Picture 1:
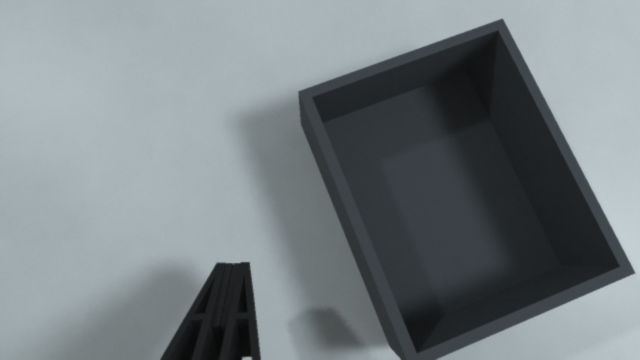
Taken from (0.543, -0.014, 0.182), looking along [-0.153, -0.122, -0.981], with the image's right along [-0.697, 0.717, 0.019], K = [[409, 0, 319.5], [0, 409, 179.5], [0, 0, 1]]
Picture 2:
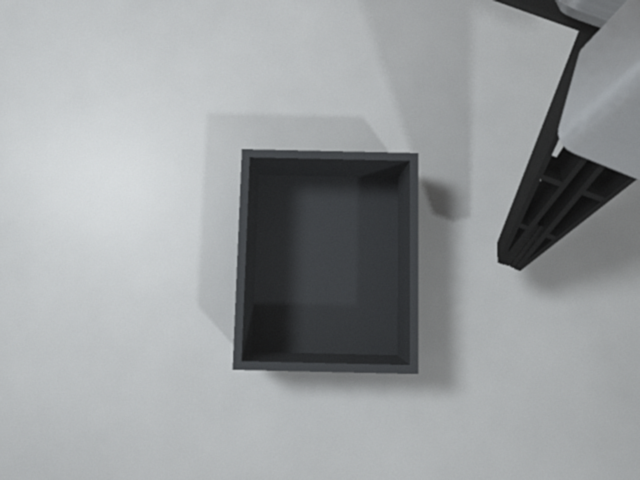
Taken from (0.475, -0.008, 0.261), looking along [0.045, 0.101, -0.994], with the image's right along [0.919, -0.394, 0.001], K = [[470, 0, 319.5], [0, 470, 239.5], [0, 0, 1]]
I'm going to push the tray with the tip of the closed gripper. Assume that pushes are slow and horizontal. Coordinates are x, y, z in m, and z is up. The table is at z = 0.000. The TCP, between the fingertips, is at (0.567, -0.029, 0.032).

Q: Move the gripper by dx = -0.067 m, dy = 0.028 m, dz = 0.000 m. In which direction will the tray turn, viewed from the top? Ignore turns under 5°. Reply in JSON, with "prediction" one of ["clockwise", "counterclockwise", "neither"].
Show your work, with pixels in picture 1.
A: The push goes from (235, 278) to (418, 200).
In picture 1, it goes mostly right.
The center of mass is at (440, 190). Projected to the push's height, it's at (454, 182).
The push's line passes through the center of mass.
Pushing right, through the center of mass, slides it with almost no turn.
Answer: {"prediction": "neither"}

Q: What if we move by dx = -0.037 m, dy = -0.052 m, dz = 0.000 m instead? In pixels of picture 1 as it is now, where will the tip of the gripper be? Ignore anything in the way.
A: (213, 110)

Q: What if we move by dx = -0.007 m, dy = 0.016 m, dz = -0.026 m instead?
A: (286, 291)

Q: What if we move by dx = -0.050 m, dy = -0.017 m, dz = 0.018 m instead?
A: (299, 134)

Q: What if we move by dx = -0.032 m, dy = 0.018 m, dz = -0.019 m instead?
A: (331, 251)

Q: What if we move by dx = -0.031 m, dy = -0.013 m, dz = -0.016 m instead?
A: (276, 197)

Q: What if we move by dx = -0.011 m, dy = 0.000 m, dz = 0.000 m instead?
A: (257, 254)

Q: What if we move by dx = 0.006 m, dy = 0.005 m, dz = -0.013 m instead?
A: (238, 296)
